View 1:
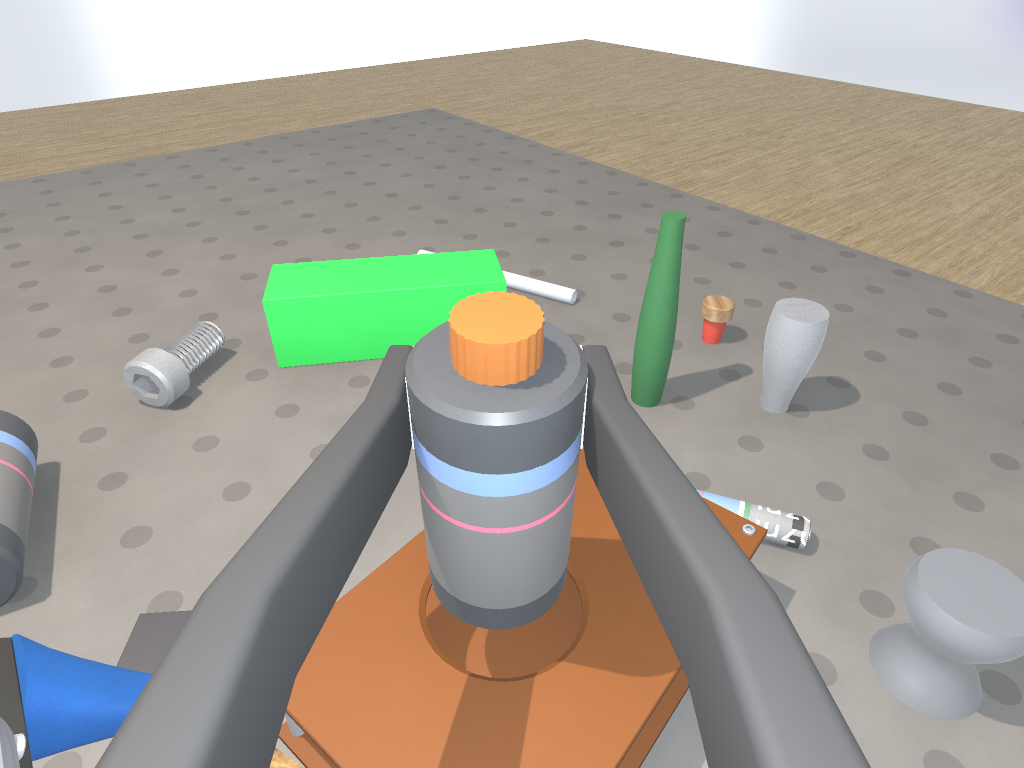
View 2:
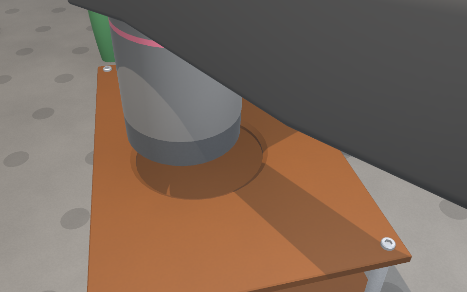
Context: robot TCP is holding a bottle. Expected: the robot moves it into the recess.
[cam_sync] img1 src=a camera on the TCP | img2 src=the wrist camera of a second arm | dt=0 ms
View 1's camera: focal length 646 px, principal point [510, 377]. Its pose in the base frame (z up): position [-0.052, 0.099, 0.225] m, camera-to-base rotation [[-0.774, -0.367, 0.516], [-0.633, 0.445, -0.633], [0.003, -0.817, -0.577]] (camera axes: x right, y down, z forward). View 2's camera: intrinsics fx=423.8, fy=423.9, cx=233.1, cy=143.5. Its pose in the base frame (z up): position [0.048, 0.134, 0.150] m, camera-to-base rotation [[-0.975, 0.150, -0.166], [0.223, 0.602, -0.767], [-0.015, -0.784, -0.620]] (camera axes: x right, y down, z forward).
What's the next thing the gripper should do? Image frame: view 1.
Swing the bottle's upper end 4° away from the camera, pivoting on its bottom. Move the bottle 5.9 mm toward the camera. Then guide it straight in.
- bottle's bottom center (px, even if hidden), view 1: [498, 569]
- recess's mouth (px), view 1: [503, 600]
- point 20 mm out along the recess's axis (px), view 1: [503, 561]
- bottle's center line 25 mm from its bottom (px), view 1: [498, 522]
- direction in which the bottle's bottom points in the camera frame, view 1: [-0.01, 0.78, 0.63]
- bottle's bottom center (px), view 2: [184, 131]
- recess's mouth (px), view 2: [199, 150]
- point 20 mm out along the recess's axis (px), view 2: [196, 110]
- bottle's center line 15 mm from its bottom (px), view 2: [182, 100]
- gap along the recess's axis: 8.4 mm
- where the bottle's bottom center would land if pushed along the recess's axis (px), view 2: [186, 147]
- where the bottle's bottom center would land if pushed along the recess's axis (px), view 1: [498, 585]
